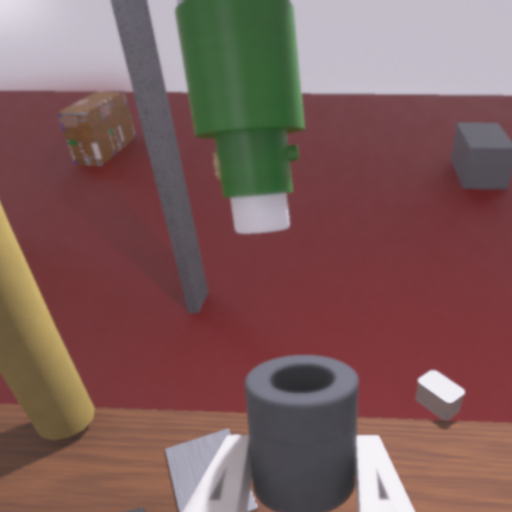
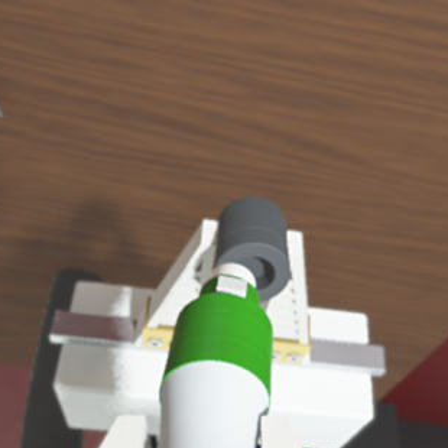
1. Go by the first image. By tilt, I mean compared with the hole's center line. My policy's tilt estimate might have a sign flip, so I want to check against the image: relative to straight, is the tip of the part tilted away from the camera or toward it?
The tip is tilted toward the camera.

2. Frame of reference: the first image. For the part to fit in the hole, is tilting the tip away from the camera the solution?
Yes

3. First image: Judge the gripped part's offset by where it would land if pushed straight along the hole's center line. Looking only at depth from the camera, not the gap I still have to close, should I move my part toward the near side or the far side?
Toward the near side.

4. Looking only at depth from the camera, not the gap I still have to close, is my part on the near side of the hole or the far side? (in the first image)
It's on the far side.

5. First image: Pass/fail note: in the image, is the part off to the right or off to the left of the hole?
Off to the left

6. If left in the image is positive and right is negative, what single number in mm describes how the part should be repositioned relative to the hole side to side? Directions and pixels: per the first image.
-6.3 mm

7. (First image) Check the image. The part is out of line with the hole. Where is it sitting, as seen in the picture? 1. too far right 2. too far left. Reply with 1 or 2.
2

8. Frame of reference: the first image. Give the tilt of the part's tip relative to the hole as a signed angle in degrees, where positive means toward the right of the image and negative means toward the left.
+4°

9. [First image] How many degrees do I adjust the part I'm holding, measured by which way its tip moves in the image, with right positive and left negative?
-4°

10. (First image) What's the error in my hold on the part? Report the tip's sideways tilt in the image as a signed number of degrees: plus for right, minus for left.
4°
